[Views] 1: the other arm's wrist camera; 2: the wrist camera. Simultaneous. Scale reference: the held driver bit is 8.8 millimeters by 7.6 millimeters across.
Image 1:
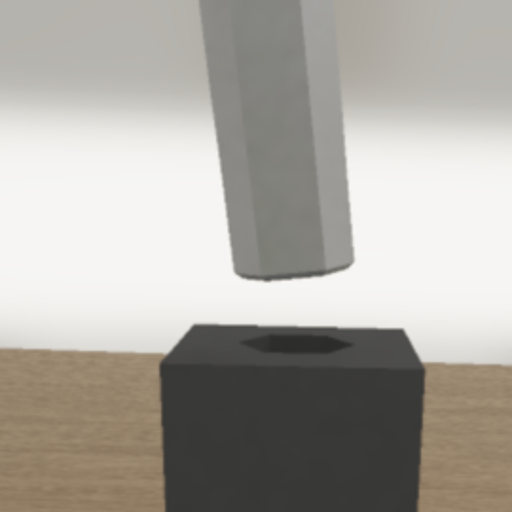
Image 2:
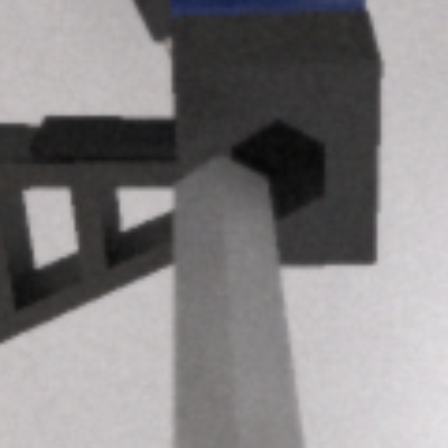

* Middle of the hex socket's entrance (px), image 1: (296, 343)
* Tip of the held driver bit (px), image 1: (295, 274)
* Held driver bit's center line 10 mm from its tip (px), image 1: (279, 127)
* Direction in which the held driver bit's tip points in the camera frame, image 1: [0.08, 0.95, 0.30]
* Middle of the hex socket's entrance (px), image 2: (278, 171)
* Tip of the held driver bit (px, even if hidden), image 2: (222, 204)
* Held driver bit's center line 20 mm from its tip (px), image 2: (228, 302)
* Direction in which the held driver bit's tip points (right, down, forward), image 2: [-0.06, -0.56, 0.83]
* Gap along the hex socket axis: 5.9 mm
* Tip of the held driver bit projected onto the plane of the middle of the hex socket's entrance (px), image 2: (220, 172)
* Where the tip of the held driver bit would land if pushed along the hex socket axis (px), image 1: (294, 356)
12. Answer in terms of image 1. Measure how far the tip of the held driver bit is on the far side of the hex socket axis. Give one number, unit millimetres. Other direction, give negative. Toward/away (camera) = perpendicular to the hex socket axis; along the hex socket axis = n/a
-5.0
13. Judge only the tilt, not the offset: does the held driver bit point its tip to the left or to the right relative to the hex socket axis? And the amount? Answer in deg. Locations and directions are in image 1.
7° right
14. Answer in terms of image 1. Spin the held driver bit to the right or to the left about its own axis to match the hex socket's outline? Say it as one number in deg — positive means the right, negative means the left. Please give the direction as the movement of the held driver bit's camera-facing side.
-1
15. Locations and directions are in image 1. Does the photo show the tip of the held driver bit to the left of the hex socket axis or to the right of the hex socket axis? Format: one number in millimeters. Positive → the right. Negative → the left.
-0.2
